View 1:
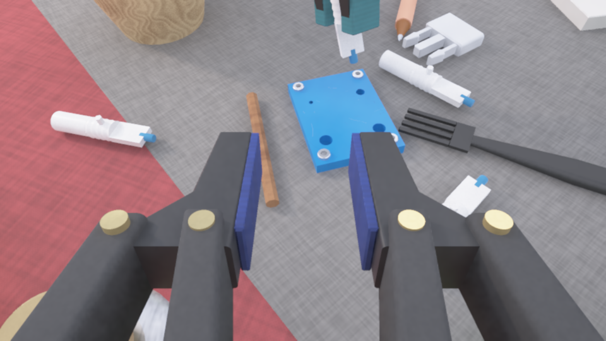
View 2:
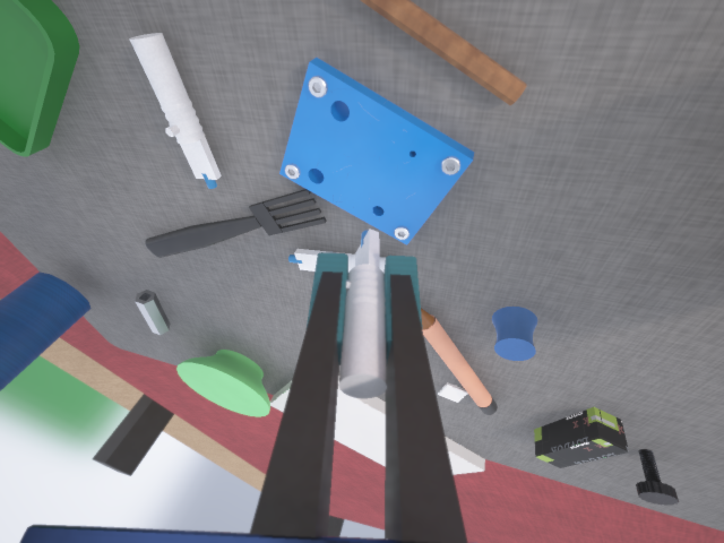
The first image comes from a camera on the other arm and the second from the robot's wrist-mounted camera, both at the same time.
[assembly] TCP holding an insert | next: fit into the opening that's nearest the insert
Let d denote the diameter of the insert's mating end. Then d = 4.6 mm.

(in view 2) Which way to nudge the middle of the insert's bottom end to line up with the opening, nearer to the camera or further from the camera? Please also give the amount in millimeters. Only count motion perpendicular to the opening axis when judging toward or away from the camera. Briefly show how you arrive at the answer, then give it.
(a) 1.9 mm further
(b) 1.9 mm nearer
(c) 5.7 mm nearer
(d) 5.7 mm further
View 2: leading end at (367, 234), opening at (378, 211)
View 1: leading end at (353, 61), opening at (360, 91)
Let g be the gap along the axis, d the offset away from view 2's camera, and s the offset to the right in view 2
s ≈ 0.1 mm
In view 2 it looks 9.5 mm out along the axis: 0.6 g + 0.8 d = 9.5
In view 1 it looks -5.1 mm across the axis (right is positive): 0.88 d - 0.48 s = -5.1
Solving: g = 23.5 mm, d = -5.7 mm
Answer: d
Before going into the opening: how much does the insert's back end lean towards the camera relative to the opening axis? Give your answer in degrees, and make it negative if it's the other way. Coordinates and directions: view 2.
8
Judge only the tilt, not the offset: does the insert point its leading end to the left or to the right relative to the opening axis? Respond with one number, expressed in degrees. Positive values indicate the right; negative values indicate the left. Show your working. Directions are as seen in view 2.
Leading end at (367, 234)
50 mm back along its center line: (364, 344)
If it were straight, that would be at (316, 343)
The difference has a component of 42.9 px to the right
At about 3.67 px/mm, that's 42.9 / 3.67 = 11.7 mm
Its back end leans asin(11.7 / 50) = 14° that way, so its leading end points to the left
Answer: -14
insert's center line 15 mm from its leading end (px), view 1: (349, 35)
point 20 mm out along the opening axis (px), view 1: (363, 64)
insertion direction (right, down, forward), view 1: [0.04, 0.59, 0.81]
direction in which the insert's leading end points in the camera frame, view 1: [0.24, 0.70, 0.67]
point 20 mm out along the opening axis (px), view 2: (364, 239)
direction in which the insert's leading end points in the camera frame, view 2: [0.03, -0.67, 0.74]
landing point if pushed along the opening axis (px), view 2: (383, 201)
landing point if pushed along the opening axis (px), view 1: (351, 94)
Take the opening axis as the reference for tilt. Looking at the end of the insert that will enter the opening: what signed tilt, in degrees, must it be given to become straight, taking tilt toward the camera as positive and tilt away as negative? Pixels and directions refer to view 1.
-8°
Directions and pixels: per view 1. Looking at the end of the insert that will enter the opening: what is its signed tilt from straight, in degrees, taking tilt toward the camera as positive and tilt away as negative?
8°
